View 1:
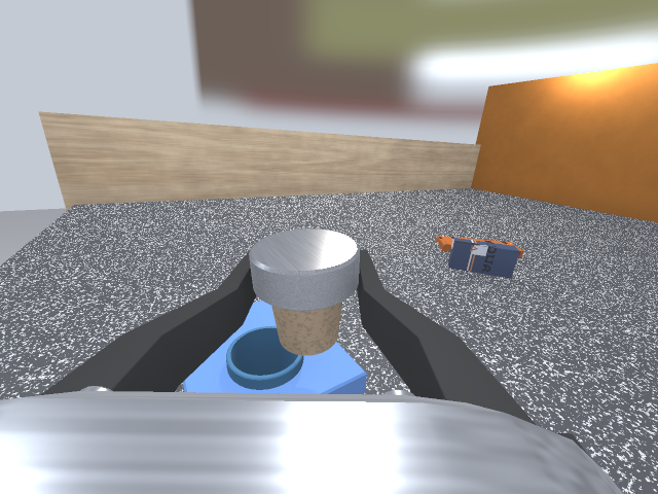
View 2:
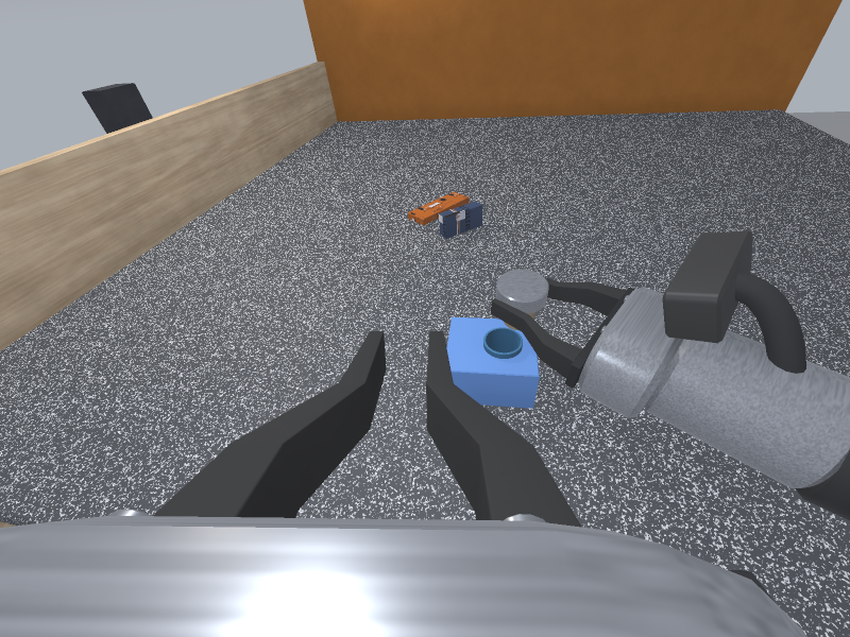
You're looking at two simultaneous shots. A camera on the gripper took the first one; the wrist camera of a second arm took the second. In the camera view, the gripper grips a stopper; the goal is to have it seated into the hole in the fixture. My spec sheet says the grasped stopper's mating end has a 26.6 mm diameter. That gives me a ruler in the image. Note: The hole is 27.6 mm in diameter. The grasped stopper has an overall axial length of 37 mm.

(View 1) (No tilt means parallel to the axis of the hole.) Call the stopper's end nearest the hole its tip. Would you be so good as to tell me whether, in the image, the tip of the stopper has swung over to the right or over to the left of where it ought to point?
It has swung 4° over to the right.

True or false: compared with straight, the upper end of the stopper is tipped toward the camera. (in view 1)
True

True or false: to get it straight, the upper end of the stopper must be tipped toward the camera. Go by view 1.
False

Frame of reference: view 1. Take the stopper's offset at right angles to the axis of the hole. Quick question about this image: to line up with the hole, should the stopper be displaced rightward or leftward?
It should be displaced leftward.

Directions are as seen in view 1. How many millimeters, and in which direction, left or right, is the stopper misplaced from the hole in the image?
17.0 mm, right

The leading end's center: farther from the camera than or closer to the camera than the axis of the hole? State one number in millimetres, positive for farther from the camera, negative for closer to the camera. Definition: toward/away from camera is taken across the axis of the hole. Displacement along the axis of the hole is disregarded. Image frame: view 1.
-4.4

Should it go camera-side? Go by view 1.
No.
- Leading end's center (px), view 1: (308, 333)
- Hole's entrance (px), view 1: (266, 349)
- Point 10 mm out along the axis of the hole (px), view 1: (265, 328)
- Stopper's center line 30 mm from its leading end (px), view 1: (305, 265)
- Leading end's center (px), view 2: (517, 319)
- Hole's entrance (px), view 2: (503, 340)
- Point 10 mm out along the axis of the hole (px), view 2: (503, 331)
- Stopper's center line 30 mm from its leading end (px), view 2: (521, 291)
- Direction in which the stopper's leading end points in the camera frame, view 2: [0.07, 0.68, 0.73]
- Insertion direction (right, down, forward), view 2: [0.07, 0.74, 0.67]
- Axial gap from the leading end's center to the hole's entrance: 10.3 mm
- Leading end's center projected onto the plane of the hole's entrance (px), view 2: (516, 329)
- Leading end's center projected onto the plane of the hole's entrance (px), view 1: (308, 354)
